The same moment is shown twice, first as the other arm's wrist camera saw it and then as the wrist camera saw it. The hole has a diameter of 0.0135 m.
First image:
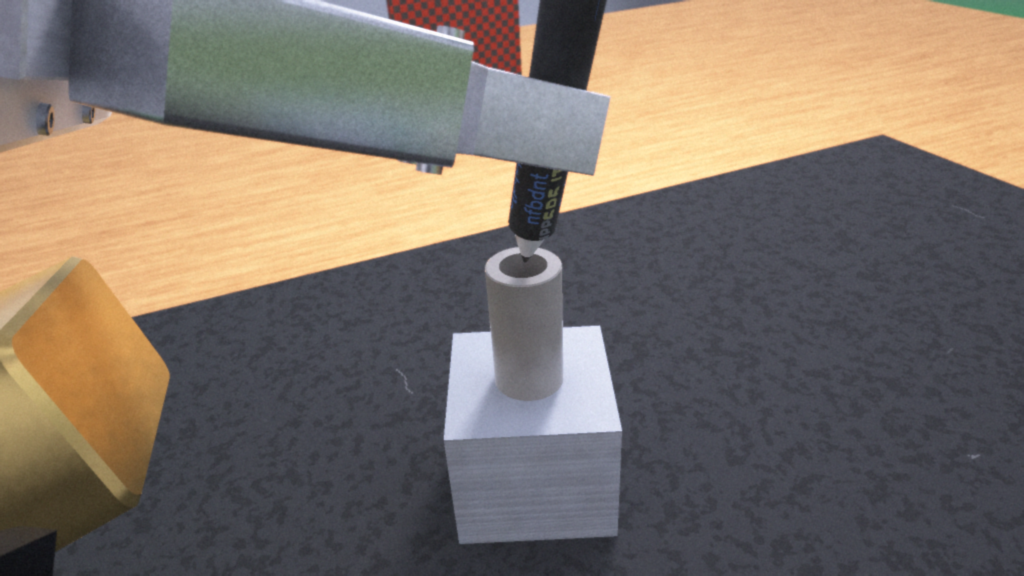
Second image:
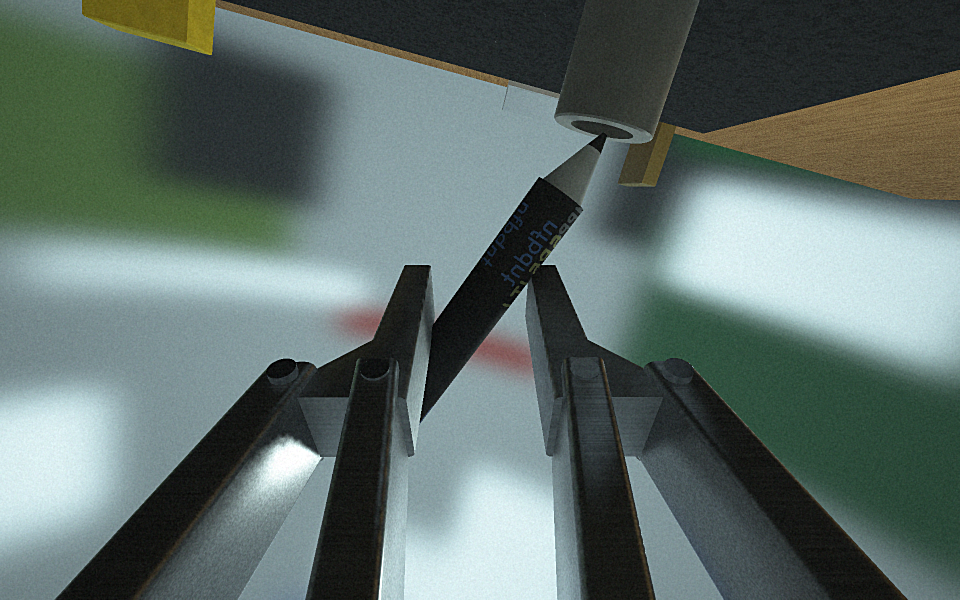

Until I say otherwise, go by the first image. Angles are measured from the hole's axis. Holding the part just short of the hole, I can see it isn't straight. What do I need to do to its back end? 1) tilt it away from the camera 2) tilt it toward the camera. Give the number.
1
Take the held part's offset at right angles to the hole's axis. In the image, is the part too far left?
No
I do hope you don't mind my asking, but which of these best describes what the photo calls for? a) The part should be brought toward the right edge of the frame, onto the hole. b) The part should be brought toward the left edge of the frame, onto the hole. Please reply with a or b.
b
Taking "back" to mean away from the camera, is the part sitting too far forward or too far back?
too far back
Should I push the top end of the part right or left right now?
Left
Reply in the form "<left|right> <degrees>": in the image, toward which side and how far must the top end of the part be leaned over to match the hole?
left 9
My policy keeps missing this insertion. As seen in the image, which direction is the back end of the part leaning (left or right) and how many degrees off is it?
Right, 9 degrees
